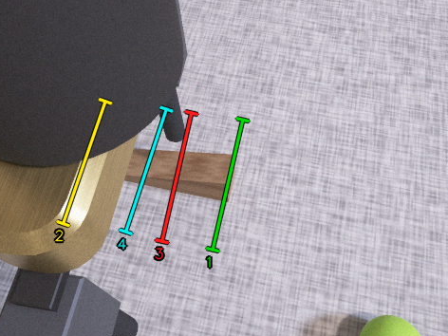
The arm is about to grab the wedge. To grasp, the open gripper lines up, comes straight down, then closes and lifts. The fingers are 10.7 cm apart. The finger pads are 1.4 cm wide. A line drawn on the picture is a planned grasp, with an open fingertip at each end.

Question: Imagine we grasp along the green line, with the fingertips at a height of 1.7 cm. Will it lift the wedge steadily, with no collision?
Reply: Yes.
